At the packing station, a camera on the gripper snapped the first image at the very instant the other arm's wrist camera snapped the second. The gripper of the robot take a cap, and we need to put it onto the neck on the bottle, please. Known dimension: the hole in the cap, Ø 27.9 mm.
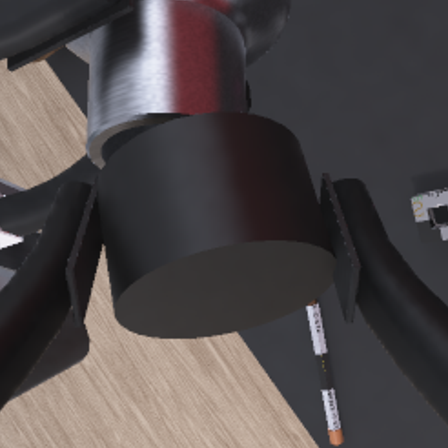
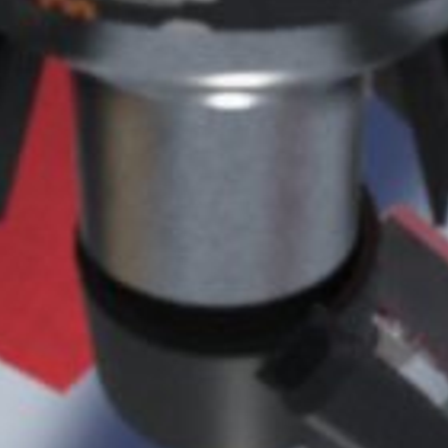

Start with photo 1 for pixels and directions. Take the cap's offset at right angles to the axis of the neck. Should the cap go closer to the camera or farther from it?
Farther

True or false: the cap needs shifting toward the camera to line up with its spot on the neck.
False

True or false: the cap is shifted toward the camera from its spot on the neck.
True

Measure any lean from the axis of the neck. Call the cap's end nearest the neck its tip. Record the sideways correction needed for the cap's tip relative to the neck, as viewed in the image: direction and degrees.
Right, 10°

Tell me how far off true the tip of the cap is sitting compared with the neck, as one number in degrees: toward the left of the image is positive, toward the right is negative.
10°

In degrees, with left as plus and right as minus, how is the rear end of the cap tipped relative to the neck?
-10°

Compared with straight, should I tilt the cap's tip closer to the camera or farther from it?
Closer to the camera.

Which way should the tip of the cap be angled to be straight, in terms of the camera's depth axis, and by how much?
Toward the camera, 9°

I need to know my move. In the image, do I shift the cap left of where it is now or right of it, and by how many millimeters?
Left of it, 5 mm

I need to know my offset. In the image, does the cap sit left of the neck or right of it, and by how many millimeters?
Right of it, 5 mm
